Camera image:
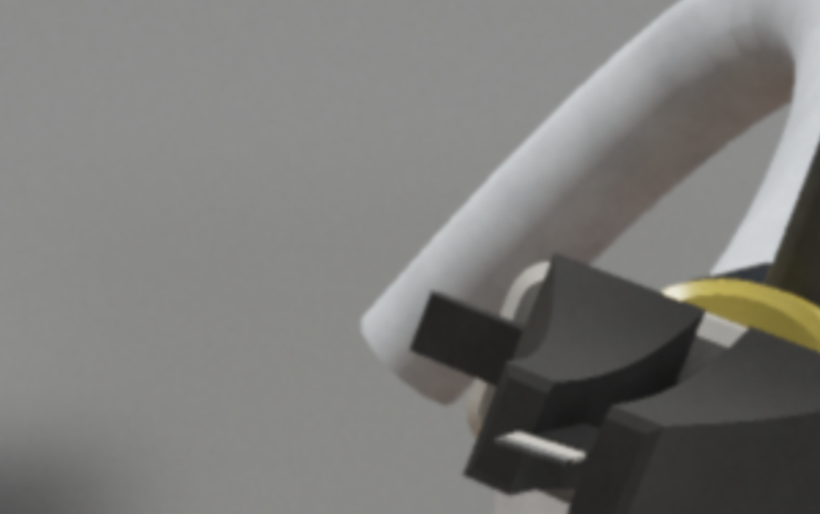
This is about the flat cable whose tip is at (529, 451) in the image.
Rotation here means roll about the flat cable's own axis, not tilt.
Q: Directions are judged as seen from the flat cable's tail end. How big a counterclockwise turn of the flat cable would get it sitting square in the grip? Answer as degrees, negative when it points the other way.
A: 5
